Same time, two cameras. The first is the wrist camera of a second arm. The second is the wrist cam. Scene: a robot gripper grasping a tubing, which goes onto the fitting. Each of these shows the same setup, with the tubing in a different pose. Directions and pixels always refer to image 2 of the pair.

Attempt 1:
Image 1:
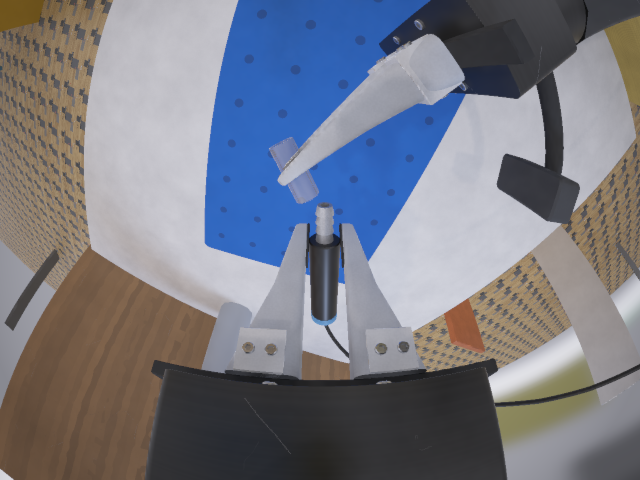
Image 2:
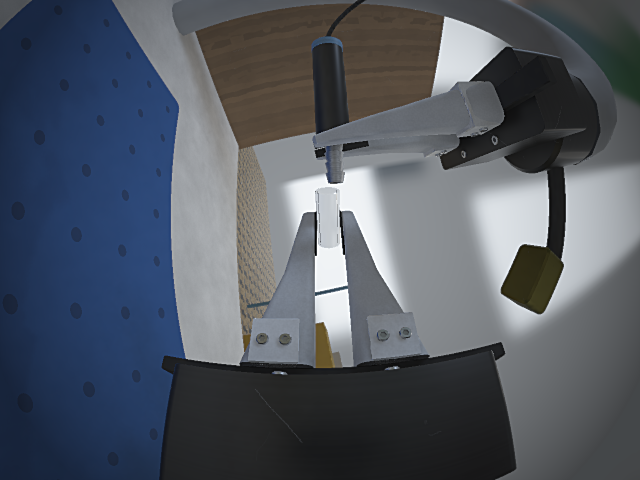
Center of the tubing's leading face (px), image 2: (327, 190)
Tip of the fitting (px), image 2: (335, 182)
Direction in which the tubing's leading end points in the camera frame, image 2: [-0.04, -0.89, -0.46]
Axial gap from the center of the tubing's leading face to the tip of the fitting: 0.26 cm

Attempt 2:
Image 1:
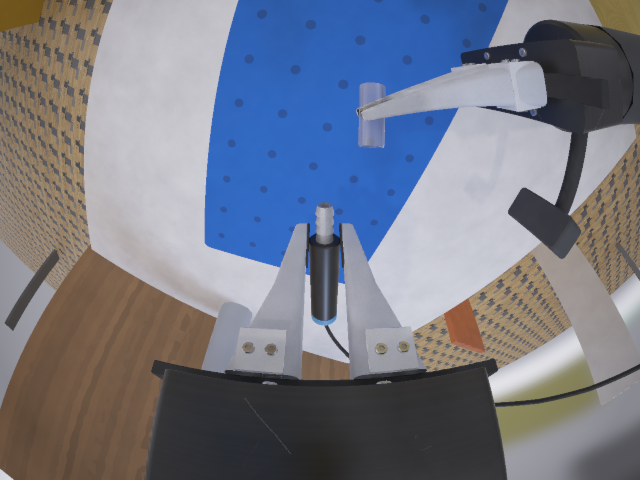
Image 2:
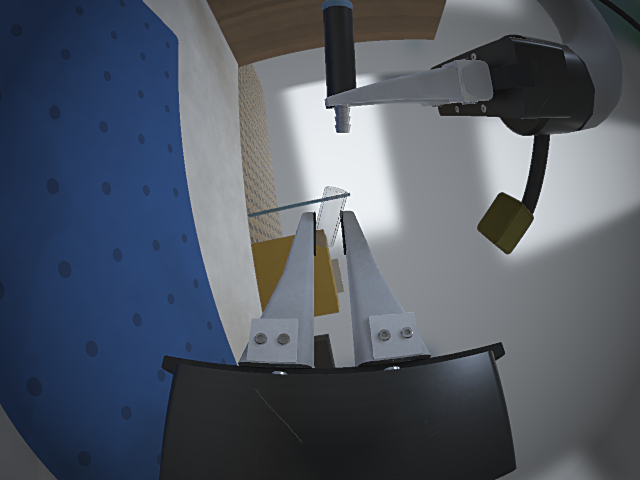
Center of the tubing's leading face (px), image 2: (336, 189)
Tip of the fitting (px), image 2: (342, 132)
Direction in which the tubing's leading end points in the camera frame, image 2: [0.23, -0.90, -0.38]
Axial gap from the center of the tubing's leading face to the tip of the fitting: 2.88 cm

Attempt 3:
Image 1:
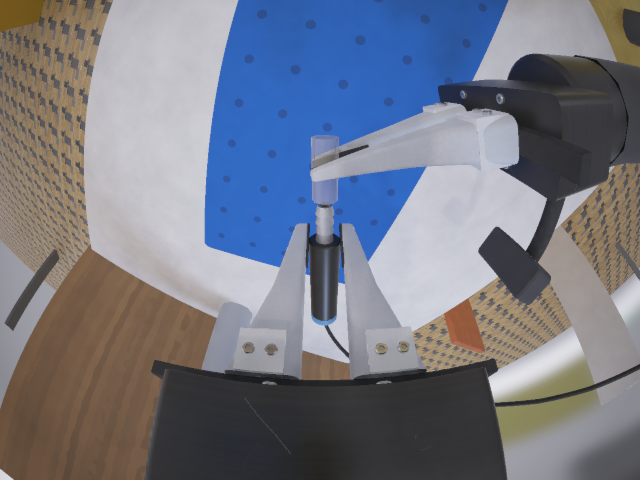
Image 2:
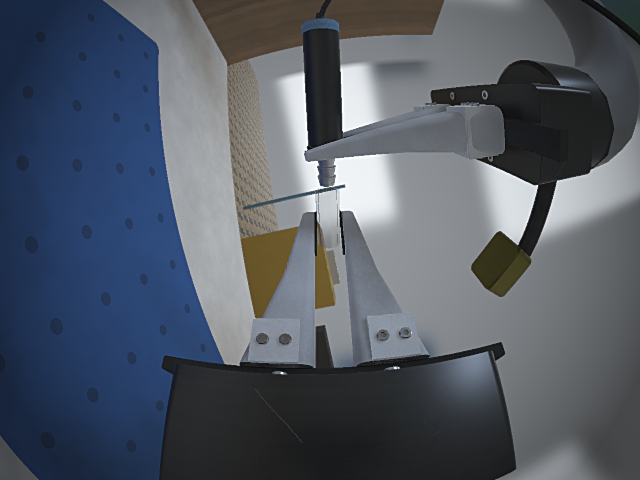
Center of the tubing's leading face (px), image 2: (327, 190)
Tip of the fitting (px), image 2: (327, 184)
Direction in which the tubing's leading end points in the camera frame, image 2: [-0.04, -0.89, -0.46]
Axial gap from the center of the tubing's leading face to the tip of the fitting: 0.30 cm

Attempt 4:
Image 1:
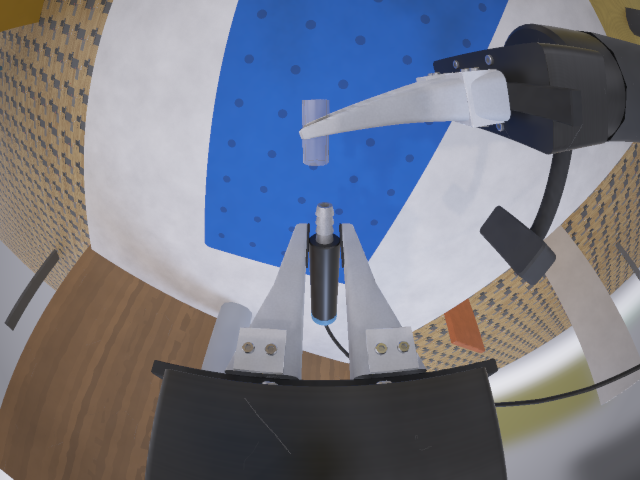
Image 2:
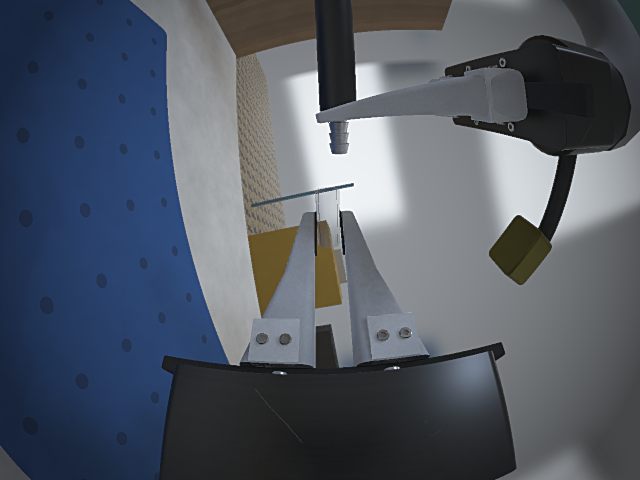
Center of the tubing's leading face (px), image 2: (327, 190)
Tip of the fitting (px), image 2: (339, 153)
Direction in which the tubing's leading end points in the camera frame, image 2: [-0.04, -0.89, -0.46]
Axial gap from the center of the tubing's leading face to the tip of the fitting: 2.00 cm

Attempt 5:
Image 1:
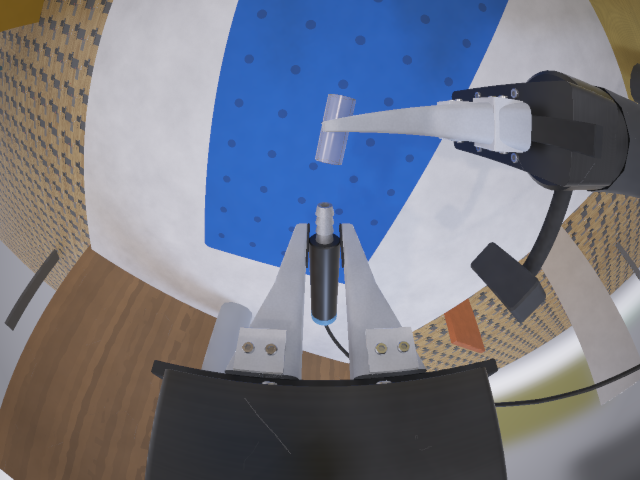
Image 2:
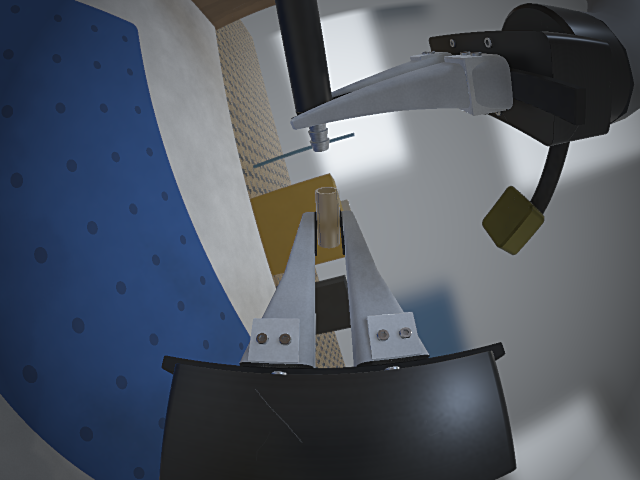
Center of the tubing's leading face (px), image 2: (327, 190)
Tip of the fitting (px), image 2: (321, 149)
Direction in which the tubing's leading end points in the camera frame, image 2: [-0.04, -0.89, -0.46]
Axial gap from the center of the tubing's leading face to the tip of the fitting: 2.22 cm
